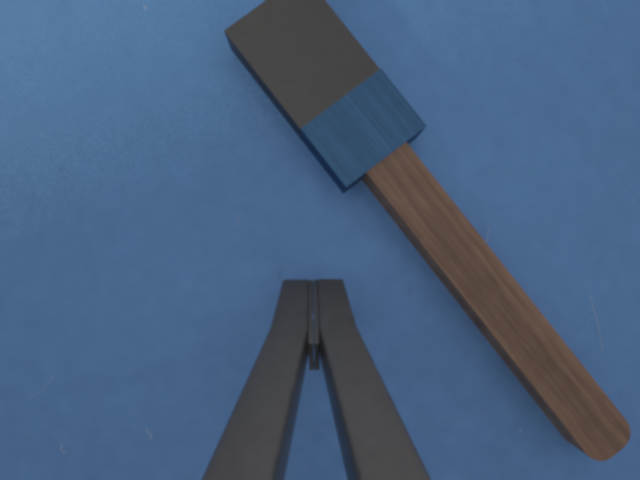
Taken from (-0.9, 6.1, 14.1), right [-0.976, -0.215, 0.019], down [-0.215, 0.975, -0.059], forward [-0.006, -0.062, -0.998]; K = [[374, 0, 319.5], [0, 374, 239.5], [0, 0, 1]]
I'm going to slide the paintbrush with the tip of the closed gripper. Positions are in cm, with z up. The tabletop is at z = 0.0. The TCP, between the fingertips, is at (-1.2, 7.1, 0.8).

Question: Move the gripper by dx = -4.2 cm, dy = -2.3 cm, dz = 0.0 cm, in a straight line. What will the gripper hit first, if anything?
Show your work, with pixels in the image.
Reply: Path of the gripper's tip: (313, 292) to (441, 254)
Height above the table: 0.8 cm to 0.8 cm
After 3.3 cm, a finger hits the paintbrush at (431, 254).
Answer: The paintbrush
